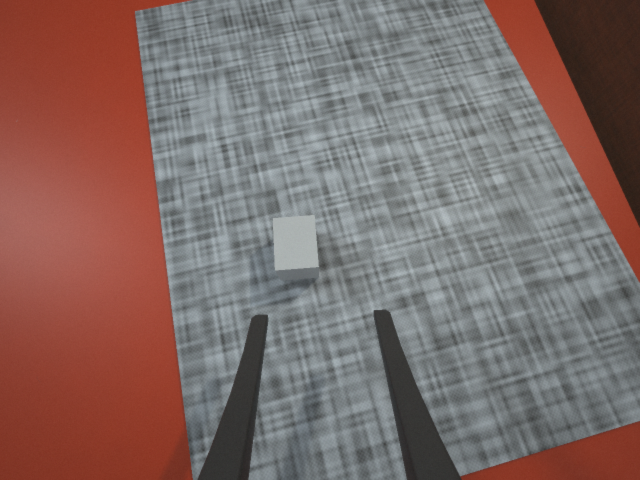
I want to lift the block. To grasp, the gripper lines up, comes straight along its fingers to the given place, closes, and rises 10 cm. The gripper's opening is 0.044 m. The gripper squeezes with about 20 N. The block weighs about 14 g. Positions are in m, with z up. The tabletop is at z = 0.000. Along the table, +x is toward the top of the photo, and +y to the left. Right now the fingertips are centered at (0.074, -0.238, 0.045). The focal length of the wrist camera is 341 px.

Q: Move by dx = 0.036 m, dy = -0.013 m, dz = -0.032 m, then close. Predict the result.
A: A finger hits the block on the way in.

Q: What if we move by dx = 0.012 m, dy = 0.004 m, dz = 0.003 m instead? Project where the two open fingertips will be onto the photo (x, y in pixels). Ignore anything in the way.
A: (259, 286) and (363, 282)
